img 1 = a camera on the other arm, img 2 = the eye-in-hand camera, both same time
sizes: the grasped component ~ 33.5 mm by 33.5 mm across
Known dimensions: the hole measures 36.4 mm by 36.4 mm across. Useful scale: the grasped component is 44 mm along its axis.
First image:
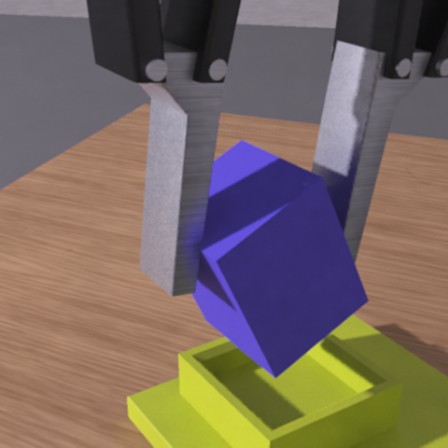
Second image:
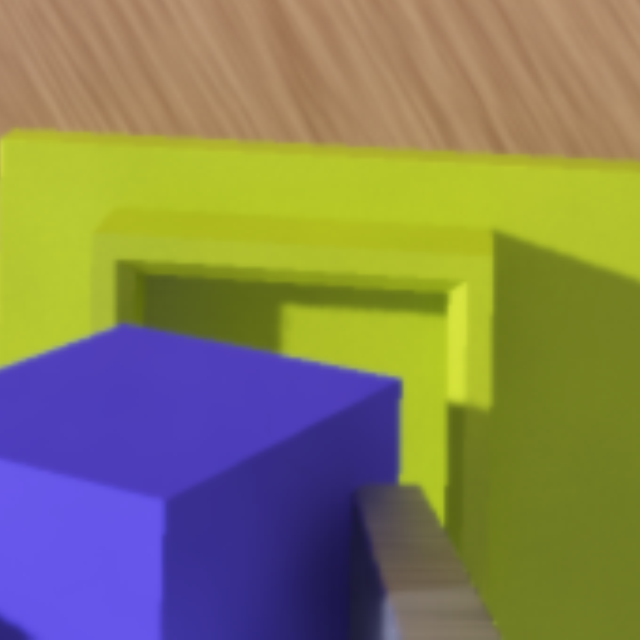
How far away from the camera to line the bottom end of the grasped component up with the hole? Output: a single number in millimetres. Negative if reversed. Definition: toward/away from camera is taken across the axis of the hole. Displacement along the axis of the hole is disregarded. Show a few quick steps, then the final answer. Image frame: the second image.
The second image: leading end at (252, 512), hole at (284, 447)
The first image: leading end at (283, 311), hole at (285, 367)
Let g be the gap along the axis, d the offset away from the second image's camera, and s the offset to the right in the second image
s ≈ -1.3 mm
In the second image it looks 7.2 mm out along the axis: 0.32 g + 0.95 d + 0.01 s = 7.2
In the first image it looks 15.7 mm out along the axis: 0.81 g - 0.54 d + 0.24 s = 15.7
Solving: g = 20.3 mm, d = 0.8 mm
Answer: -0.8
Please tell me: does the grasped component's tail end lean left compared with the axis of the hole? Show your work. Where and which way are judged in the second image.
Leading end at (252, 512)
30 mm back along its center line: (88, 604)
If it were straight, that would be at (215, 632)
The difference has a component of 130.6 px left
At about 11.19 px/mm, that's 130.6 / 11.19 = 11.7 mm
Its tail end leans asin(11.7 / 30) = 23° that way, so its leading end points right
Answer: yes
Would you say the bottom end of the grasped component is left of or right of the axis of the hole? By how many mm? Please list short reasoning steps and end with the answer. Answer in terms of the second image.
Leading end at (252, 512), hole at (284, 447)
Gap along the axis ≈ 20.3 mm
Pushed straight in, it lands at (271, 448)
Its miss has a component of 11.8 px left
Scale that way ≈ 8.85 px/mm
Offset = 11.8 / 8.85 = 1.3 mm
Answer: left, 1.3 mm
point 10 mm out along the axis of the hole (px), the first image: (286, 339)
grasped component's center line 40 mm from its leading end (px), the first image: (235, 208)
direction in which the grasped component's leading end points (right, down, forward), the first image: [0.42, 0.72, 0.55]
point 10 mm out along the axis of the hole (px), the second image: (276, 476)
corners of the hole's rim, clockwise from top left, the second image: (132, 277), (448, 297), (442, 621), (124, 593)
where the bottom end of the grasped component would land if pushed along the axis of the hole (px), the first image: (282, 369)
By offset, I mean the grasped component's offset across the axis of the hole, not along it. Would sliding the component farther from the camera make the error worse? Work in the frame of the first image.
No
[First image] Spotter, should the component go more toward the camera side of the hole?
No
